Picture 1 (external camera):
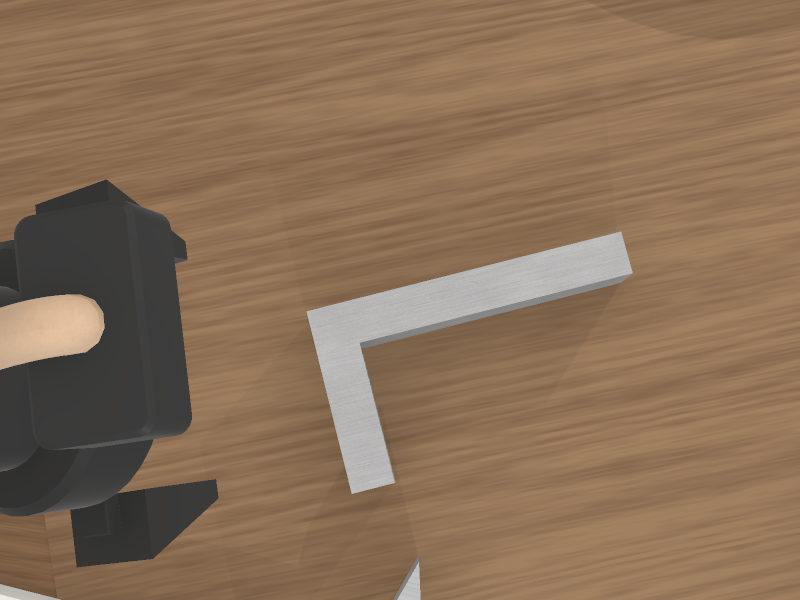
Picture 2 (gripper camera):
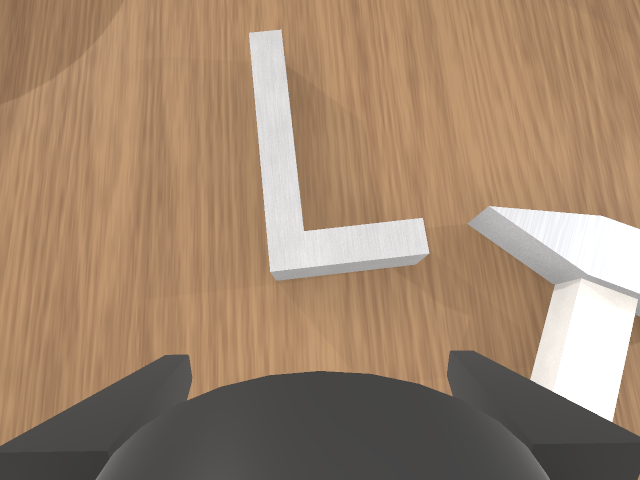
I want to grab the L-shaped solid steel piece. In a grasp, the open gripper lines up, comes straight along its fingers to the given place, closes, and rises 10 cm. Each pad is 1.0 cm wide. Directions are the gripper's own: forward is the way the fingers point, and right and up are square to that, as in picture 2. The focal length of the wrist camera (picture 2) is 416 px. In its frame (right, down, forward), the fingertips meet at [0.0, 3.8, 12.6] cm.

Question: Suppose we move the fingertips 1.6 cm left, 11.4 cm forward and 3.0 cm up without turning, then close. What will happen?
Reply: It's held firmly, and lifts cleanly.

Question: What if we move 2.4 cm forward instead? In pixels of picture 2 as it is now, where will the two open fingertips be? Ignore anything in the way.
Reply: [209, 322] and [428, 319]

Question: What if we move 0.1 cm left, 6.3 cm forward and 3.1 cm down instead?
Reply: [234, 335] and [400, 333]

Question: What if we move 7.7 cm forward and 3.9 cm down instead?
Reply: [242, 332] and [395, 330]

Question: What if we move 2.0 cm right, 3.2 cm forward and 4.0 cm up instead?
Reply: [262, 207] and [490, 204]

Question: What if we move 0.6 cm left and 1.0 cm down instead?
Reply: [176, 393] and [426, 389]

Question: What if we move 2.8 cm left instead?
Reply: [97, 368] and [355, 364]
